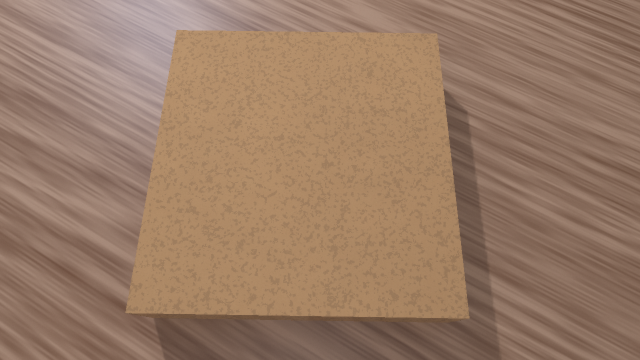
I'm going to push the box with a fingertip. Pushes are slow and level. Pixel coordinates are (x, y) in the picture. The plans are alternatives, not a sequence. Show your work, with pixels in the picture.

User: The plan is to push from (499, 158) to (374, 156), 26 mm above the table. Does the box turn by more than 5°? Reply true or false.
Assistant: Center of mass: (303, 167)
Looking along the push, its line passes 4 mm right of the center of mass.
That leaves almost no lever to turn it.
Answer: false

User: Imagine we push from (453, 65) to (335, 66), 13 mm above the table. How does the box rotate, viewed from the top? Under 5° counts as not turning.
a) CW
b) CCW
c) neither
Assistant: Center of mass: (303, 167)
Looking along the push, its line passes 75 mm right of the center of mass.
Pushing on the right turns it counterclockwise.
Answer: b

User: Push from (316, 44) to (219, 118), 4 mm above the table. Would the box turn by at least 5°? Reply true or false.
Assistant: Center of mass: (303, 167)
Looking along the push, its line passes 67 mm right of the center of mass.
Pushing on the right turns it counterclockwise.
Answer: true

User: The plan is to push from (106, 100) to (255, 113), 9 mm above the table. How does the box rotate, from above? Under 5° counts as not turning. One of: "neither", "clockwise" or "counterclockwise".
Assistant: Center of mass: (303, 167)
Looking along the push, its line passes 38 mm left of the center of mass.
Pushing on the left turns it clockwise.
Answer: clockwise

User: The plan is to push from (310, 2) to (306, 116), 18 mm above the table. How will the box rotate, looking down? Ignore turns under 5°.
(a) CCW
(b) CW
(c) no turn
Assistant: Center of mass: (303, 167)
Looking along the push, its line passes 1 mm left of the center of mass.
That leaves almost no lever to turn it.
Answer: c

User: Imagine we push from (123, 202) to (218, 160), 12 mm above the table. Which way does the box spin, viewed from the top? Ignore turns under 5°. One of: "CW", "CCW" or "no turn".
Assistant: Center of mass: (303, 167)
Looking along the push, its line passes 30 mm left of the center of mass.
Pushing on the left turns it clockwise.
Answer: CW

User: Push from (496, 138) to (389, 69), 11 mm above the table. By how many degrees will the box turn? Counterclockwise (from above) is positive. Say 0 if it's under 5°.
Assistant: Center of mass: (303, 167)
Looking along the push, its line passes 92 mm right of the center of mass.
Pushing on the right turns it counterclockwise.
Answer: 18

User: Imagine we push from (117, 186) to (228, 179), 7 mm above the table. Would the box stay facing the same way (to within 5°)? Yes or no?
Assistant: Center of mass: (303, 167)
The line of the push goes through the center of mass.
That leaves almost no lever to turn it.
Answer: Yes
